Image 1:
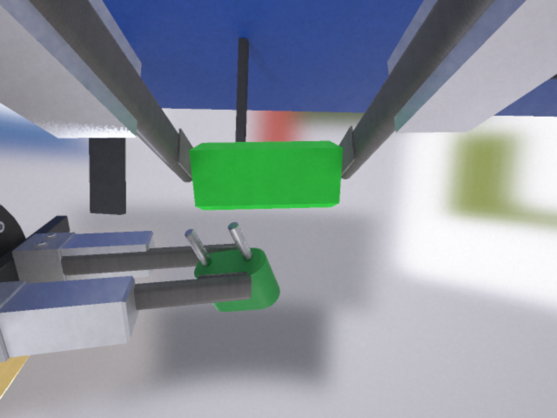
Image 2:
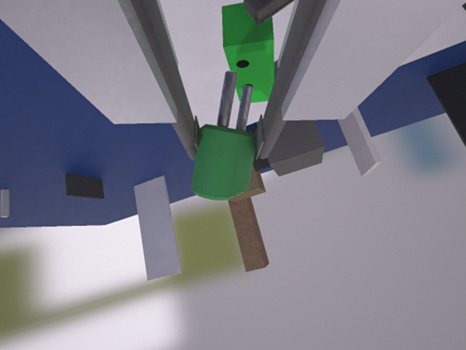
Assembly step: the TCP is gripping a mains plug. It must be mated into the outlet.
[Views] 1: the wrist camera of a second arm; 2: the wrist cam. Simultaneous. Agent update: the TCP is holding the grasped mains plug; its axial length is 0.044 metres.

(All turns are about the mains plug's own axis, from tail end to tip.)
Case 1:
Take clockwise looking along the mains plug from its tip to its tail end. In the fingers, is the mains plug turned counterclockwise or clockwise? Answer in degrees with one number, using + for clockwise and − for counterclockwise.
23.1
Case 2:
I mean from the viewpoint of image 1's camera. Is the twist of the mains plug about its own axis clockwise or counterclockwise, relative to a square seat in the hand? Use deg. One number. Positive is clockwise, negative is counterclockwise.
23.1
